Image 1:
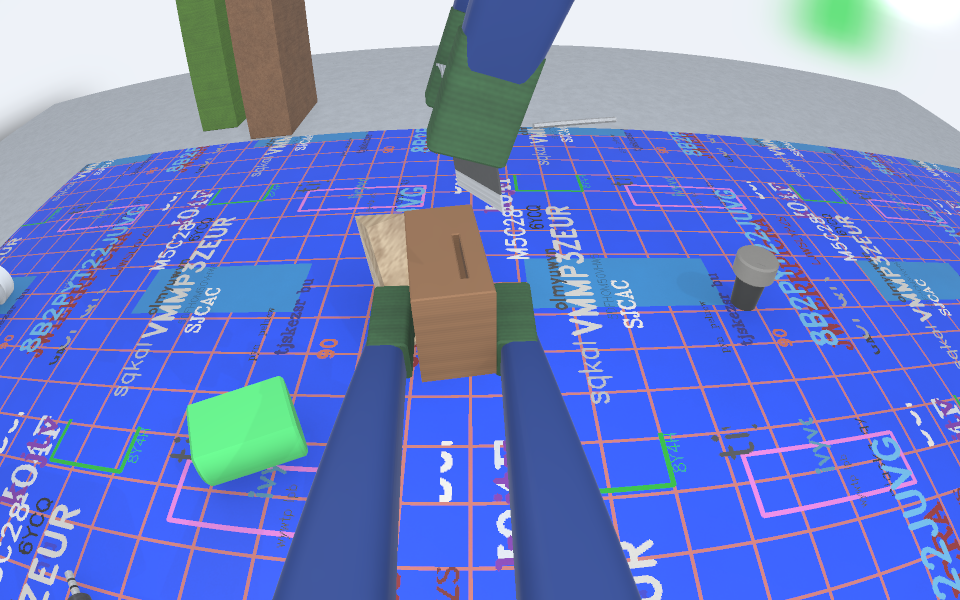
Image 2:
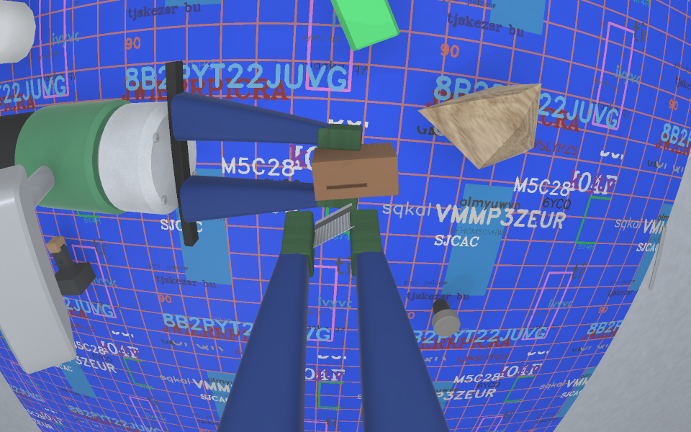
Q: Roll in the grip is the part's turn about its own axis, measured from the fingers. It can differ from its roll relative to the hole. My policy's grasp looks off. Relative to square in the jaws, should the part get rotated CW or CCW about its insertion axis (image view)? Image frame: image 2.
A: CW
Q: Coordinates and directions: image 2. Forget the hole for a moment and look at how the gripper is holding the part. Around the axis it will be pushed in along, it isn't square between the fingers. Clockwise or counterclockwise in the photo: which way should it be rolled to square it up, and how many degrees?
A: clockwise, 28 degrees
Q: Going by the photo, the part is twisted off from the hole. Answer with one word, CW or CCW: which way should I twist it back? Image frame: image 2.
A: CW
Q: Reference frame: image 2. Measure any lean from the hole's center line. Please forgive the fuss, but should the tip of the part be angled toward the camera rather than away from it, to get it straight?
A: Yes
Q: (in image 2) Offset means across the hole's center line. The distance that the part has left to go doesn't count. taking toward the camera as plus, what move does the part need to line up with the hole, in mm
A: +4.7 mm
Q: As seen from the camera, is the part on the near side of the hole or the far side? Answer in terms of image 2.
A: far
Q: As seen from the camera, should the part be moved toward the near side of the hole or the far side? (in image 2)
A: near
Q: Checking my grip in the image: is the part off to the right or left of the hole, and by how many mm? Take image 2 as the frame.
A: Left, 5.7 mm
